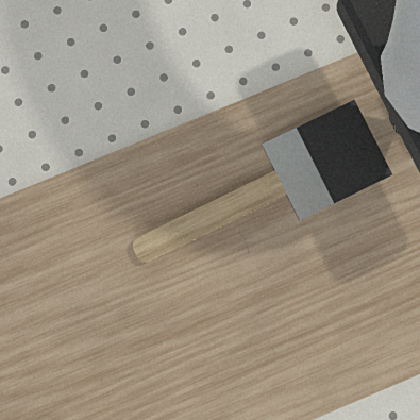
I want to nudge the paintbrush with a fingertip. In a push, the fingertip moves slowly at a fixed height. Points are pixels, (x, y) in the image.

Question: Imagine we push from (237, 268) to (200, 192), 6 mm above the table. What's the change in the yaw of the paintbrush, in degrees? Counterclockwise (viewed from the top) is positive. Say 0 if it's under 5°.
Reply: -20

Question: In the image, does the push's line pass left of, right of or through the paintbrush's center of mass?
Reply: Left of it

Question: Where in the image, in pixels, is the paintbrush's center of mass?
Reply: (284, 181)

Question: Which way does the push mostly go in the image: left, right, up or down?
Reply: up
